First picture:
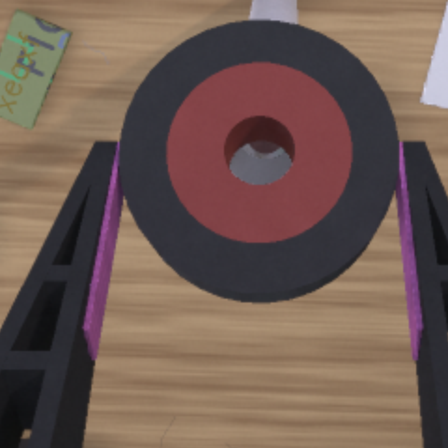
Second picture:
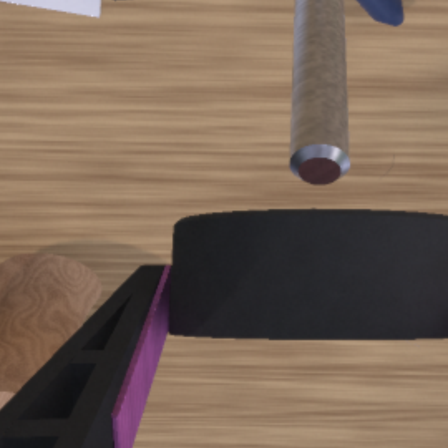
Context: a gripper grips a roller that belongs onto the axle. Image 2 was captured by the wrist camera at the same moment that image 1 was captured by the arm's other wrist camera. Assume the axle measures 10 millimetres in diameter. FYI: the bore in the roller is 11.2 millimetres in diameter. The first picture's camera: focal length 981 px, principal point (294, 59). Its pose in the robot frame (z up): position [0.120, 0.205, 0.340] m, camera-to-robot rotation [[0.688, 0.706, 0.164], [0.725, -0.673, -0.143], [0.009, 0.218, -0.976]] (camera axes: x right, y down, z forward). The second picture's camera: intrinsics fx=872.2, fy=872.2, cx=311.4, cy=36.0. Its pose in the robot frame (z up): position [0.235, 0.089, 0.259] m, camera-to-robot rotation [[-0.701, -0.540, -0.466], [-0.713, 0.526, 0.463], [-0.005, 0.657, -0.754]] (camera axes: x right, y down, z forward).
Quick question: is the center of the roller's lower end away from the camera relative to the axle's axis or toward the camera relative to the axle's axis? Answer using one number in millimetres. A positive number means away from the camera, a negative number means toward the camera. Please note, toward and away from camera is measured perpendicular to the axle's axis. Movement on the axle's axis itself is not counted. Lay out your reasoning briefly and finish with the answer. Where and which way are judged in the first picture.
The first picture: leading end at (261, 172), axle at (265, 135)
The second picture: leading end at (323, 223), axle at (319, 171)
Let g be the gap along the axis, d the offset away from the first picture's camera, and s the offset to the right in the first picture
s ≈ -0.4 mm
In the first picture it looks 6.4 mm out along the axis: 0.29 g + 0.96 d = 6.4
In the second picture it looks 7.6 mm out along the axis: 0.76 g - 0.64 d - 0.04 s = 7.6
Solving: g = 12.4 mm, d = 2.9 mm
Final answer: 2.9
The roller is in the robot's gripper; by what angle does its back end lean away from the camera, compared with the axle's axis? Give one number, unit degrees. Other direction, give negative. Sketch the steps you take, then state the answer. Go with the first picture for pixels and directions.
Leading end at (261, 172)
10 mm back along its center line: (260, 158)
If it were straight, that would be at (259, 192)
The difference has a component of 30.9 px toward the camera
At about 5.82 px/mm, that's 30.9 / 5.82 = 5.3 mm
Its back end leans asin(5.3 / 10) = 32° that way, so its leading end points away from the camera
Final answer: -32
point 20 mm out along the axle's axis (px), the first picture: (263, 171)
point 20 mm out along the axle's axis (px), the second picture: (319, 277)
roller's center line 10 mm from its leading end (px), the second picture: (323, 292)
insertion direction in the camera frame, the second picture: [0.01, -0.66, 0.75]
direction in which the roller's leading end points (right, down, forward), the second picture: [0.00, -0.96, 0.29]
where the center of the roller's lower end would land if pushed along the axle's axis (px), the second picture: (323, 159)
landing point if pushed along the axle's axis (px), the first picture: (262, 150)
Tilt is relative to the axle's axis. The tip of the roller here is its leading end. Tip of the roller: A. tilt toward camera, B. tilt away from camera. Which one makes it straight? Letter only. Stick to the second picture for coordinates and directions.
B
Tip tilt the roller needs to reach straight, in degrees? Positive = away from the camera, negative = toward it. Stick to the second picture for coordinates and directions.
+32°
